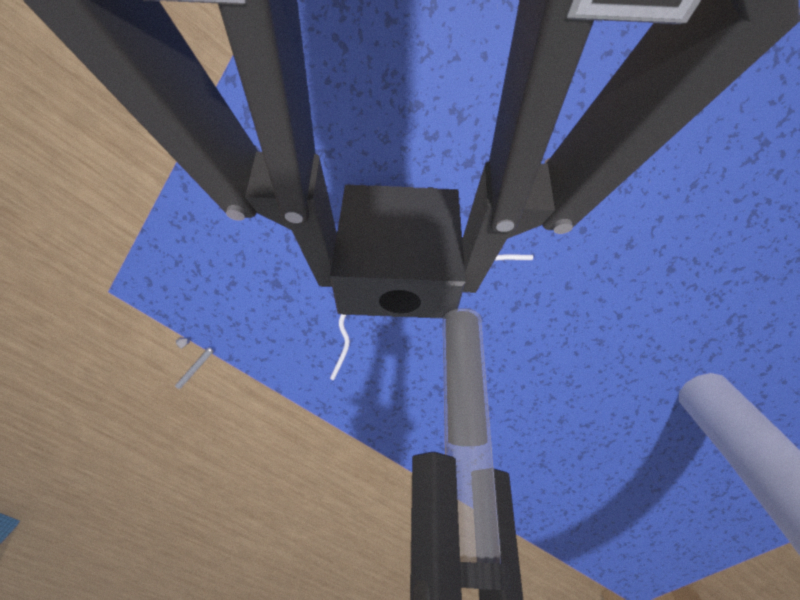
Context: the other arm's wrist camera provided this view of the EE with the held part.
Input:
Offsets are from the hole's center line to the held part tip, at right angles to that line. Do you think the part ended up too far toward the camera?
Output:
No
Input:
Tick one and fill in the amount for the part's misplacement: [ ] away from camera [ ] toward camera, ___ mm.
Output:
Away from camera, 10 mm
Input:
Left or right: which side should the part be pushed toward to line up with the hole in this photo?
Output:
left
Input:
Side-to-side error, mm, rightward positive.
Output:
22 mm
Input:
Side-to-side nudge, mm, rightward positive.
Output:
-22 mm
